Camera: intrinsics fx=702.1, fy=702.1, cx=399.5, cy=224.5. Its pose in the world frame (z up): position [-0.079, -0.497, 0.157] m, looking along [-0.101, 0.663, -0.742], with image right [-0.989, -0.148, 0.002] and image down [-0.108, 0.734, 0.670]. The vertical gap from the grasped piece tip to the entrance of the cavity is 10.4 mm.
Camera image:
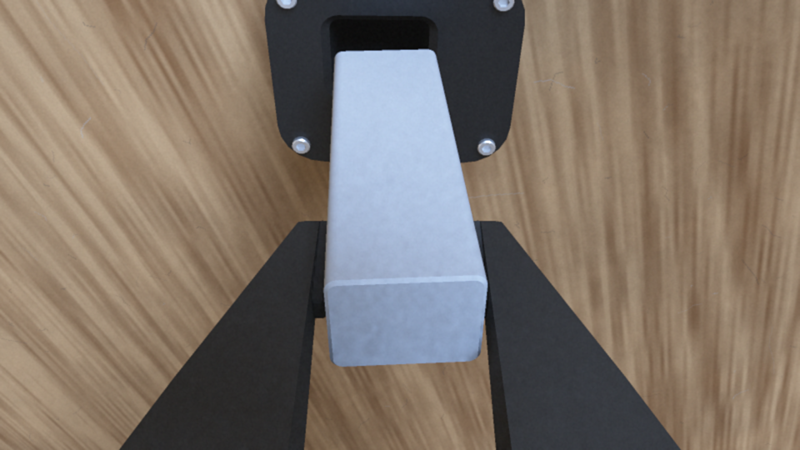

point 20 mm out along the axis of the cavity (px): (377, 106)
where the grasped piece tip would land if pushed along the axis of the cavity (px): (386, 62)
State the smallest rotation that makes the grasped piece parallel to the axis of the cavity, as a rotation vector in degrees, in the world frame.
[-5, 2, 0]
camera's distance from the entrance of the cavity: 16.8 cm
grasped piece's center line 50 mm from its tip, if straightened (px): (382, 240)
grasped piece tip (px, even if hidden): (385, 85)
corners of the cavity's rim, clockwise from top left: (328, 22), (430, 24), (427, 93), (332, 92)
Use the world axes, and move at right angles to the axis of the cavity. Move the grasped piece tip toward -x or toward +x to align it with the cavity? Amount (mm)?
+x, 2 mm
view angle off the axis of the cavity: 28.8 degrees
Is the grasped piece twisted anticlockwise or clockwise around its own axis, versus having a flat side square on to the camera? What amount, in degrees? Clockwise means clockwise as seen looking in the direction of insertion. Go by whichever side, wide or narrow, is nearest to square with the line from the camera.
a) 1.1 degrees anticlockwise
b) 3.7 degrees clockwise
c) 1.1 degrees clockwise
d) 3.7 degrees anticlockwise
b
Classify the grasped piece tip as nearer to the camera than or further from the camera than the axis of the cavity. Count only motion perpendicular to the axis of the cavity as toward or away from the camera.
further
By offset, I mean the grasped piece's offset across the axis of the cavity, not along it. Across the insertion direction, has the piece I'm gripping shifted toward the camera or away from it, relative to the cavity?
It has shifted away from the camera.
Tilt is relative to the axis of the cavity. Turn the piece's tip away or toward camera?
toward
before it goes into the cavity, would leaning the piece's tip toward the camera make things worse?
no
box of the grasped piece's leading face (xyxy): [336, 50, 433, 118]
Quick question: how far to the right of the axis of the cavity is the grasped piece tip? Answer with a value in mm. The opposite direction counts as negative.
2
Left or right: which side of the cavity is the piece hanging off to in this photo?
right
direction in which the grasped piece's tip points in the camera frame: [-0.05, -0.61, 0.79]
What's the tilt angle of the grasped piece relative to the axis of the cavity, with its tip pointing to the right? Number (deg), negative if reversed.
-2.8
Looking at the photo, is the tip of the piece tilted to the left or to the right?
To the left.
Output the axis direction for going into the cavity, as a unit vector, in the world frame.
[0.00, 0.00, -1.00]
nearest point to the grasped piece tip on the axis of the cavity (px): (378, 82)
